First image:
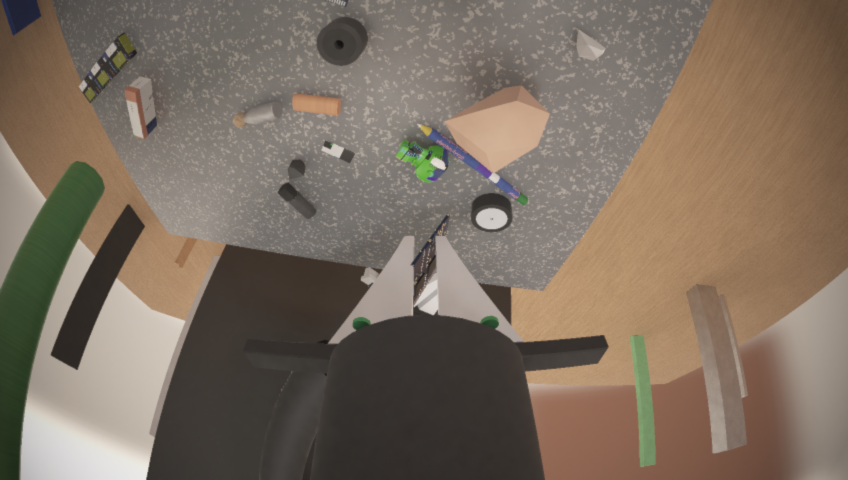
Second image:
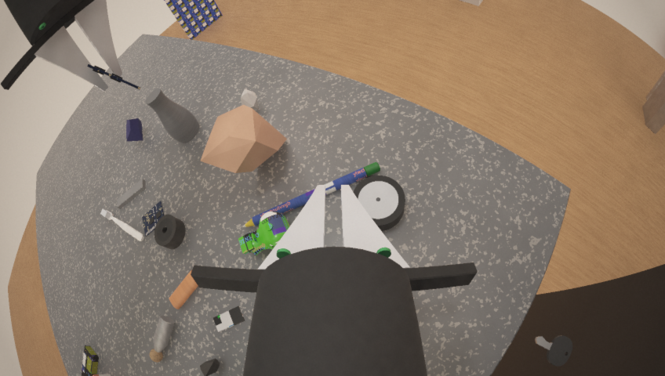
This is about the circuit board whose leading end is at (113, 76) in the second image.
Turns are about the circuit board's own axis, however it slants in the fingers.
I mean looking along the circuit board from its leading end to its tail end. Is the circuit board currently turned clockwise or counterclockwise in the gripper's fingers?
counterclockwise
